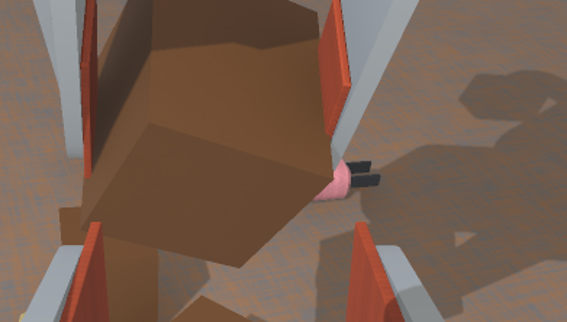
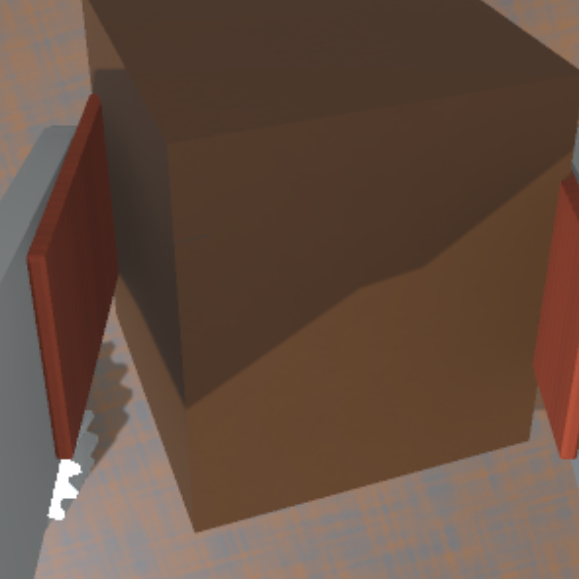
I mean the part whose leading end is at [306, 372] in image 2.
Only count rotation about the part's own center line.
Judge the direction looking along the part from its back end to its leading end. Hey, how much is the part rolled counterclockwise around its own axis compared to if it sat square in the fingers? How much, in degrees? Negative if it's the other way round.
19.8
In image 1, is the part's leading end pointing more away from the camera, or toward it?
Toward
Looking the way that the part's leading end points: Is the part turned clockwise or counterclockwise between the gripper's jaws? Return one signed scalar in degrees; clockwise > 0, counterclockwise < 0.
-19.8
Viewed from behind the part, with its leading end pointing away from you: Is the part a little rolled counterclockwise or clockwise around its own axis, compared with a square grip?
Counterclockwise
